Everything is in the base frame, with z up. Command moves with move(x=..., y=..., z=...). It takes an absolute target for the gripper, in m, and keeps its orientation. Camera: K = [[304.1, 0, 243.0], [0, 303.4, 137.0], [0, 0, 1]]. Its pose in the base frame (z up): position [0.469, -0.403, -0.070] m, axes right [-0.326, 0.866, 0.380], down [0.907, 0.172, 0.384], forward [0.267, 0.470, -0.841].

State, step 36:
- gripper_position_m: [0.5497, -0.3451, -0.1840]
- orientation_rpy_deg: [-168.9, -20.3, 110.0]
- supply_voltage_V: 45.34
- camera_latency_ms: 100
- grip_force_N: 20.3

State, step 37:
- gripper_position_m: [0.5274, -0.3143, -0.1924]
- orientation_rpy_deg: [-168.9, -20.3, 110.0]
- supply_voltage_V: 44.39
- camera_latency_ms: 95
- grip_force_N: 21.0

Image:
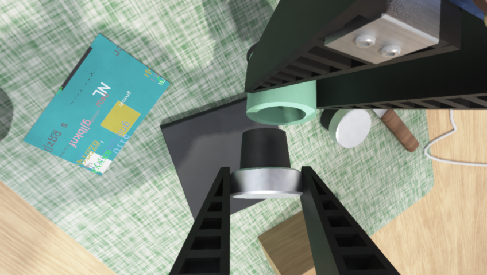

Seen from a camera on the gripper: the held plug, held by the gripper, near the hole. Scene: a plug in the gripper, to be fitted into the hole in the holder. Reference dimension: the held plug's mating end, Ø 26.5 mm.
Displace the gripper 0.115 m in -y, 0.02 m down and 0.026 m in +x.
move(x=0.5534, y=-0.4293, z=-0.2124)
